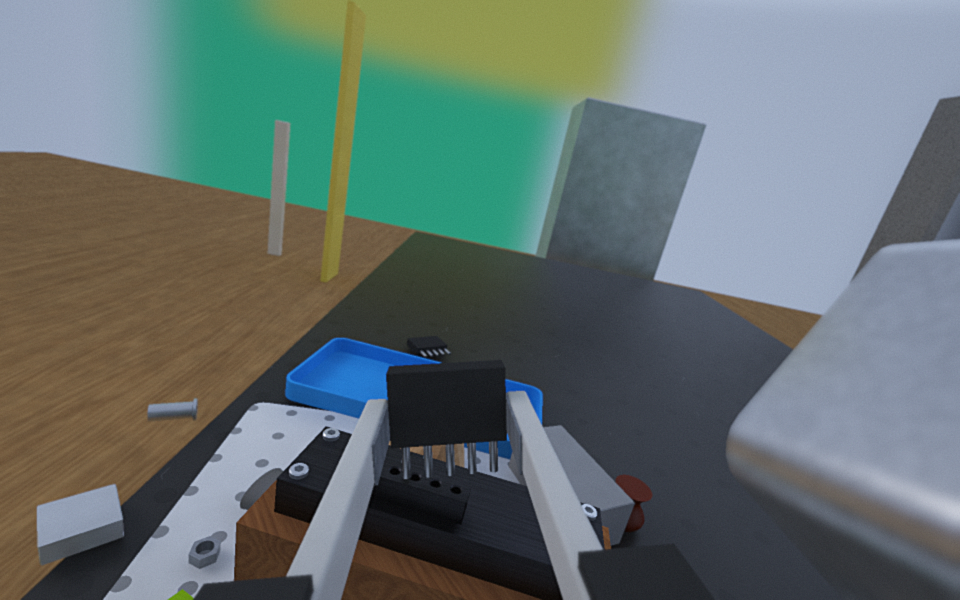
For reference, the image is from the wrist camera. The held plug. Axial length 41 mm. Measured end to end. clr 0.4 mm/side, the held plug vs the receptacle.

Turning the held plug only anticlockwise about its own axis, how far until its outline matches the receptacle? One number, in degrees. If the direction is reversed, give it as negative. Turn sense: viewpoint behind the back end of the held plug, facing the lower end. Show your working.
Across its lower end, its midline runs from (402, 477) to (498, 469)
Matched to the receptacle, that would run from (405, 470) to (498, 476)
So it's rolled about 14° anticlockwise
=> -14
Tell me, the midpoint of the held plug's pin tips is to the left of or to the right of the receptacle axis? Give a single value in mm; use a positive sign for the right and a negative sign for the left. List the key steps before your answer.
Lower end at (450, 473), receptacle at (415, 476)
Gap along the axis ≈ 5.1 mm
Pushed straight in, it lands at (448, 484)
Its miss has a component of 34.1 px to the right
Scale that way ≈ 2.69 px/mm
Offset = 34.1 / 2.69 = 12.7 mm
=> +12.7
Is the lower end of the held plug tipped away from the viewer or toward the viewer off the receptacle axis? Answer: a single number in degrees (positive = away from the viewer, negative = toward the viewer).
-9
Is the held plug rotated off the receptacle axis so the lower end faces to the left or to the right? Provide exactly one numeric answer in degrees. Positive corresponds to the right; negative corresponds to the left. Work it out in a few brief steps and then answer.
Lower end at (450, 473)
30 mm back along its center line: (447, 395)
If it were straight, that would be at (466, 403)
The difference has a component of 20.1 px to the left
At about 2.84 px/mm, that's 20.1 / 2.84 = 7.1 mm
Its back end leans asin(7.1 / 30) = 14° that way, so its lower end points to the right
=> +14
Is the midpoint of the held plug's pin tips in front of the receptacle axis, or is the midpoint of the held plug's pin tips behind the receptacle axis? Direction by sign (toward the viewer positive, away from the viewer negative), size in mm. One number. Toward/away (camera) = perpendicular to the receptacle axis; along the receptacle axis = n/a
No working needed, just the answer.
+0.6
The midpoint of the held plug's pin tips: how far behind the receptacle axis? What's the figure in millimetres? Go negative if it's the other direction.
-0.6
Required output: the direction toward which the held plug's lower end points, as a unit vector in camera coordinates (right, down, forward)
[0.03, 0.99, 0.16]
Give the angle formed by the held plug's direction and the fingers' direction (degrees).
90 degrees
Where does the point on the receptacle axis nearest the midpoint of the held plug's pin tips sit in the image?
(417, 465)
